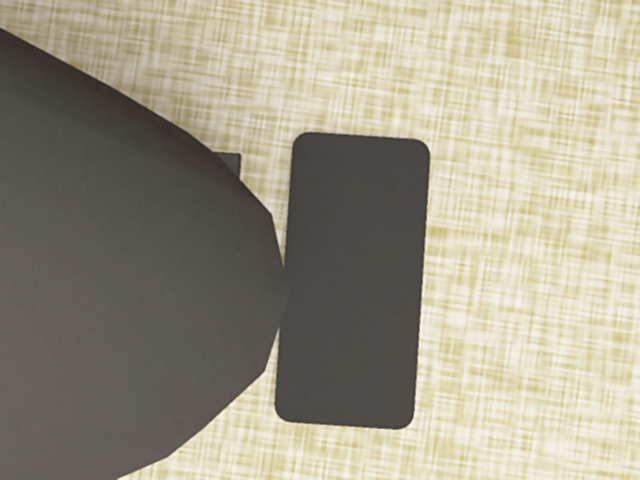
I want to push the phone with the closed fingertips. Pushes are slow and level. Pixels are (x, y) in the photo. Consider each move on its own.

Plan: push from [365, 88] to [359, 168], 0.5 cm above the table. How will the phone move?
It slides along with almost no turn.

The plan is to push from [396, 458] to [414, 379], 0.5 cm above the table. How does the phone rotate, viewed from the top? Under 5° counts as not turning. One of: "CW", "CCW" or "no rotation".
CCW

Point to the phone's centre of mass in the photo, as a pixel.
[352, 279]

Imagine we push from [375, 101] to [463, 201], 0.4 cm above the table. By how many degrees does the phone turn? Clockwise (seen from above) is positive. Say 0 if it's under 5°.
25

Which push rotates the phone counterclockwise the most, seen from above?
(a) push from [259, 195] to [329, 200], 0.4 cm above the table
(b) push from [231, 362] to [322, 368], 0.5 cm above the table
(b)

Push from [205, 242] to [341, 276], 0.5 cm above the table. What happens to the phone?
It slides along with almost no turn.

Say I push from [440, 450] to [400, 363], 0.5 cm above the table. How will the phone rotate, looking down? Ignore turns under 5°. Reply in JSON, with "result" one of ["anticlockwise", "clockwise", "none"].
{"result": "clockwise"}

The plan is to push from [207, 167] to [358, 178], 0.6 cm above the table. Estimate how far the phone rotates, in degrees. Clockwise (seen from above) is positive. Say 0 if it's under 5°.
22

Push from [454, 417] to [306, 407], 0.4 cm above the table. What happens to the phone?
It slides, and turns clockwise by about 30° (seen from above).

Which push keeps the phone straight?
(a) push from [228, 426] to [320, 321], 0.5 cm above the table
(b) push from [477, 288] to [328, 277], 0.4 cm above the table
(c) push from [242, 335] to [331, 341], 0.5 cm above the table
(b)

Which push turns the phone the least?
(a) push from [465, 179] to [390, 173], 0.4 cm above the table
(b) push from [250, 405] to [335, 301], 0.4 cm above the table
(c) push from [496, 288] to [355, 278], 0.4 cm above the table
(c)
